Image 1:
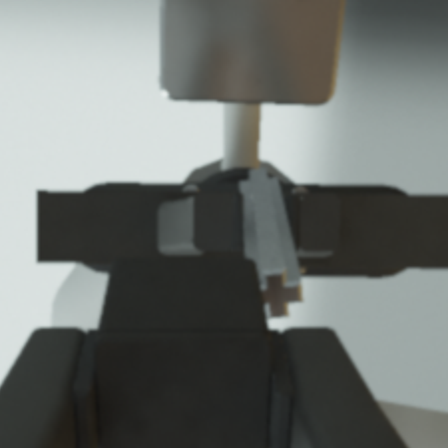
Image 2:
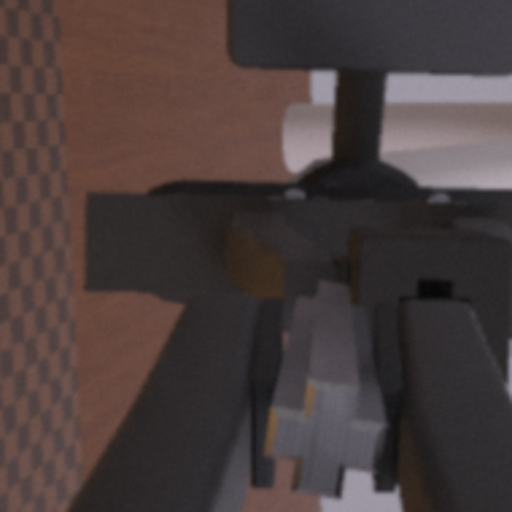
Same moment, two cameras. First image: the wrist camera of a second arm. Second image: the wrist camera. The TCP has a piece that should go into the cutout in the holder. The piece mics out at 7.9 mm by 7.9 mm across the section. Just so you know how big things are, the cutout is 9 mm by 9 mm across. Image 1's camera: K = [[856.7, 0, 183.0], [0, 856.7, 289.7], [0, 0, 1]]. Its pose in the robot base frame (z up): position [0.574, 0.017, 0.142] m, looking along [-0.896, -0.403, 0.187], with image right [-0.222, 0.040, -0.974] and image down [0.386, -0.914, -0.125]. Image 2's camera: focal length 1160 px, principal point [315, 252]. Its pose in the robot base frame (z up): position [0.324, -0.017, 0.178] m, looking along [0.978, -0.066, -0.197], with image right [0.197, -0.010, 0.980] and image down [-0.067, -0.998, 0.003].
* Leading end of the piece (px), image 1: [275, 295]
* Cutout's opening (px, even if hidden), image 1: [183, 322]
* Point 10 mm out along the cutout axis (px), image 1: [183, 293]
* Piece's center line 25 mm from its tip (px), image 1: [267, 240]
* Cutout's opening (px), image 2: [434, 315]
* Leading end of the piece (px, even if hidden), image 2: [328, 315]
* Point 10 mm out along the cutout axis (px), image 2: [445, 325]
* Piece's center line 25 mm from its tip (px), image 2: [327, 352]
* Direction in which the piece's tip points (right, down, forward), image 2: [0.02, -0.09, 1.00]
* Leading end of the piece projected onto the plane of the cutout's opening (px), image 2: [326, 307]
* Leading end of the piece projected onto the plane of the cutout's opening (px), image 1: [281, 318]
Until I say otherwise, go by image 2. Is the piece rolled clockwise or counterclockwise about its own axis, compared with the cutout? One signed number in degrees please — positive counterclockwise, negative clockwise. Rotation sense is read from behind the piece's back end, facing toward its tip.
-7
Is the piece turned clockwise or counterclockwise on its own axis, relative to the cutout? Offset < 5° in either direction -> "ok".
Clockwise
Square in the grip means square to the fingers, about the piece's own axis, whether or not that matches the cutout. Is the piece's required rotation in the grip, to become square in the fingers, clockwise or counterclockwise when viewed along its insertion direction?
Counterclockwise
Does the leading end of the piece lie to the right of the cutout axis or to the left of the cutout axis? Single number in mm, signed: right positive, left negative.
-13.6
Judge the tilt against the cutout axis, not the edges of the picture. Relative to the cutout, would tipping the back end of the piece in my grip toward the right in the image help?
Yes
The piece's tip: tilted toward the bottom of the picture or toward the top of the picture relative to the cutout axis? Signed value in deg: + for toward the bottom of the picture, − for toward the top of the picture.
-1
